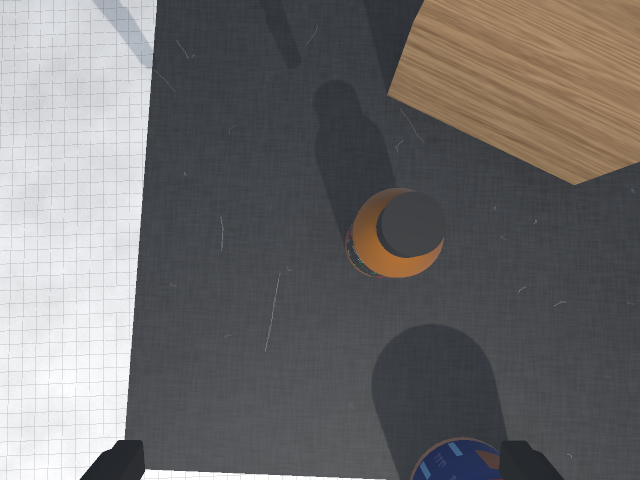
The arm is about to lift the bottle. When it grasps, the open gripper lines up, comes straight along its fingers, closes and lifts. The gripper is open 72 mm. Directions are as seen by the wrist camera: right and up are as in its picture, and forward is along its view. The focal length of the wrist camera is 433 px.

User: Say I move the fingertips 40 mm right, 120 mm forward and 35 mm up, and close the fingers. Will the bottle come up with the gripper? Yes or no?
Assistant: No

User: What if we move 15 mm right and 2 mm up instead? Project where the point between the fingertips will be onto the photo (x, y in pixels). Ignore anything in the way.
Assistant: (394, 444)

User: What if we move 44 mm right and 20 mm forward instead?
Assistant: (496, 415)
